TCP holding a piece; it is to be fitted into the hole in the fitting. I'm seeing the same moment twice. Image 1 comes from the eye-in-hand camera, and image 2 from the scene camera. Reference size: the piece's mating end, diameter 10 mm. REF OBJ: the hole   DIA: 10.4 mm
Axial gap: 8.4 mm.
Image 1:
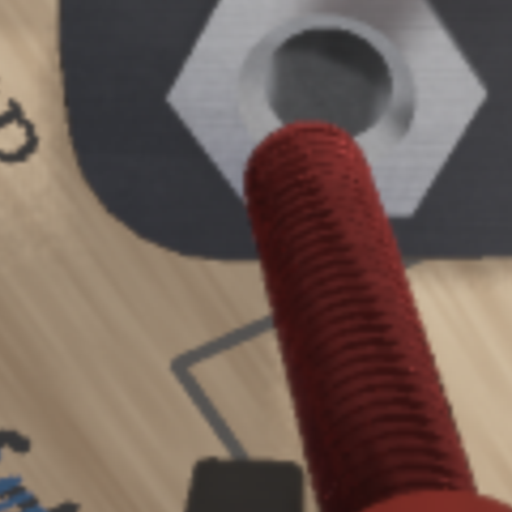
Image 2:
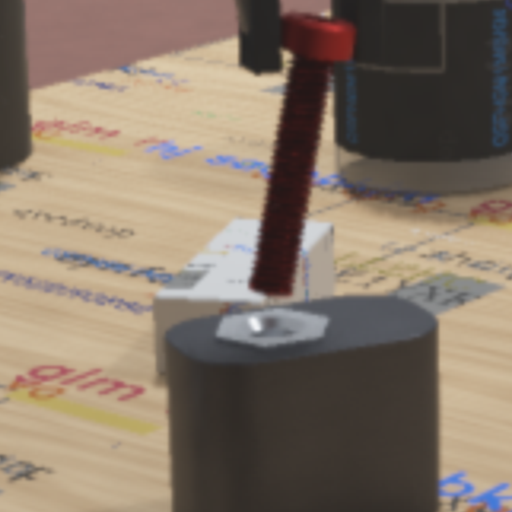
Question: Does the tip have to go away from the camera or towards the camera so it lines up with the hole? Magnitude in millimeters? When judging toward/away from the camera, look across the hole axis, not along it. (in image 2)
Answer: away, 2.7 mm
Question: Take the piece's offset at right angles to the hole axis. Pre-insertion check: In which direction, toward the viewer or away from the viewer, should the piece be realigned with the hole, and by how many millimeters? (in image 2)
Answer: Away from the viewer, 2.7 mm
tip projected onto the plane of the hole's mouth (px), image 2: [271, 330]
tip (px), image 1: [304, 174]
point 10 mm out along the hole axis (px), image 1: [317, 156]
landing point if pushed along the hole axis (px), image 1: [313, 123]
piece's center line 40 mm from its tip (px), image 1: [394, 490]
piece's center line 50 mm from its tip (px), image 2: [313, 52]
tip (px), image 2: [270, 291]
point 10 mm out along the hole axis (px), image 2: [270, 280]
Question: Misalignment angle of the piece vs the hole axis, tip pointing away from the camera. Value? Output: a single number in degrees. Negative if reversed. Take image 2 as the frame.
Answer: -4
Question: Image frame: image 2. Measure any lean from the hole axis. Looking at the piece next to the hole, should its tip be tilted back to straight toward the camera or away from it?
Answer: Its tip should be tilted back away from the camera.
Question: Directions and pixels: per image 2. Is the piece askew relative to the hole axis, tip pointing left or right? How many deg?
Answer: left, 12 deg
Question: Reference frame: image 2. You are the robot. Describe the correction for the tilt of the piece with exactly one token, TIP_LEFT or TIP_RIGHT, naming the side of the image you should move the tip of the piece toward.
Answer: TIP_RIGHT
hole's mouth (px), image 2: [272, 326]
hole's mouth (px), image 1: [326, 96]
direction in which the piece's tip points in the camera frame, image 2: [-0.17, 0.95, 0.26]
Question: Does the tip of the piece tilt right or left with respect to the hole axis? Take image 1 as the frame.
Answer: left
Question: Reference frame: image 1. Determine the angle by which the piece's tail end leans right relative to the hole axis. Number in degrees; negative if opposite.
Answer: 12
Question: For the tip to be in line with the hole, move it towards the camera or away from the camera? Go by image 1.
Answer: towards
